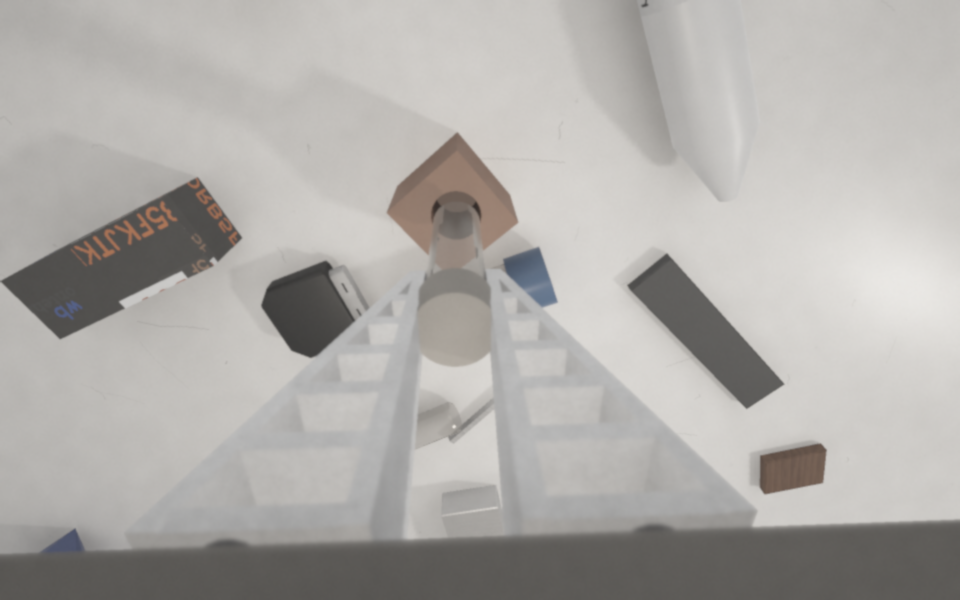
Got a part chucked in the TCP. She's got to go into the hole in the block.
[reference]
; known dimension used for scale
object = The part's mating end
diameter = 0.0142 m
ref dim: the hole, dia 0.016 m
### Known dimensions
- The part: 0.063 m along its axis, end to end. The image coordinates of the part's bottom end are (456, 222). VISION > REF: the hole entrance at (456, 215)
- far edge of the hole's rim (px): (455, 239)
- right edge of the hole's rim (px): (481, 216)
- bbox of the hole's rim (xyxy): [430, 191, 481, 239]
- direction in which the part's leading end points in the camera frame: [-0.04, -0.47, 0.88]
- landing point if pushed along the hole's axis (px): (456, 216)

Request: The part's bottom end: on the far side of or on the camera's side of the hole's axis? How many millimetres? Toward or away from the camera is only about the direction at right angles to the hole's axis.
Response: 0 mm

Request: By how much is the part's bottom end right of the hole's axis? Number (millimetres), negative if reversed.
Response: 0

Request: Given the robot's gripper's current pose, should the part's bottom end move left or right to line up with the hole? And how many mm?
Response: 0 mm

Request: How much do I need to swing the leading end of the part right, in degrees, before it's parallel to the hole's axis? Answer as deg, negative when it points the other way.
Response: 0

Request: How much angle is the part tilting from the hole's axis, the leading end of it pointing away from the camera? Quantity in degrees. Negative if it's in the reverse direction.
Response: 0
